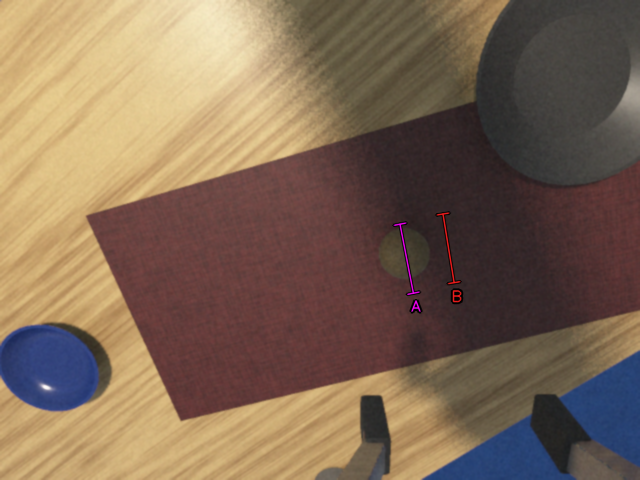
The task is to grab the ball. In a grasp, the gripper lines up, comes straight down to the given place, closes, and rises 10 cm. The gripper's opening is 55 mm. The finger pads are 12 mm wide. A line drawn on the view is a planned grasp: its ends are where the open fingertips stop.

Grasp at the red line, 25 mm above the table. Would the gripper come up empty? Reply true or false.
true
